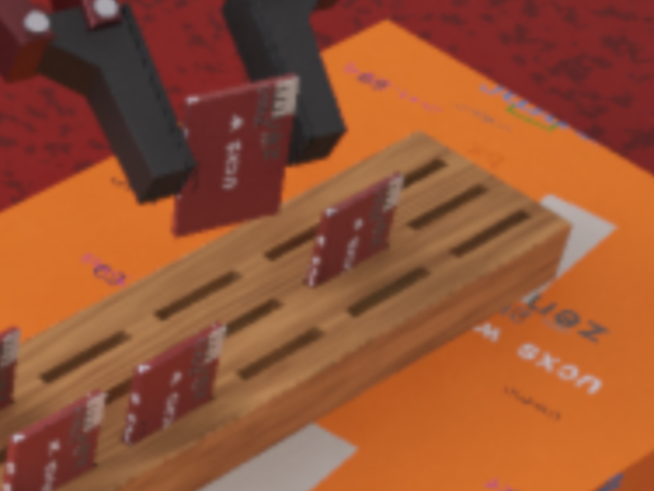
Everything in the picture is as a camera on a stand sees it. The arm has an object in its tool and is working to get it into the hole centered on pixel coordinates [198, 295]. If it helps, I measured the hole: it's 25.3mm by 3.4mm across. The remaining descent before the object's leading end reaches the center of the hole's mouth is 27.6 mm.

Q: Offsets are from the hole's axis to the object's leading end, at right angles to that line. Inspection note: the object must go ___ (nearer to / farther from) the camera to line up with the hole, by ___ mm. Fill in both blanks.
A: Farther from, 10.7 mm

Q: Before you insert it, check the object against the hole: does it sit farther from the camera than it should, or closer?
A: Closer

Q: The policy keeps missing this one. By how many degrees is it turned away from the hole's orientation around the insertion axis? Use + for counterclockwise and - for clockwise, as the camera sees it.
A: -19°

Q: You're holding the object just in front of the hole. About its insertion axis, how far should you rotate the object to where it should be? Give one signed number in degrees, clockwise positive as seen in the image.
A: -19°
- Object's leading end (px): (225, 224)
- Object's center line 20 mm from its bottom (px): (235, 140)
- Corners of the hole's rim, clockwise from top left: (151, 313), (233, 269), (244, 277), (162, 321)
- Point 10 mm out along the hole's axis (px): (205, 258)
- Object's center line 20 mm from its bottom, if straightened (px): (241, 144)
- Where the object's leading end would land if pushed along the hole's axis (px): (204, 327)
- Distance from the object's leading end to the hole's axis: 11.0 mm
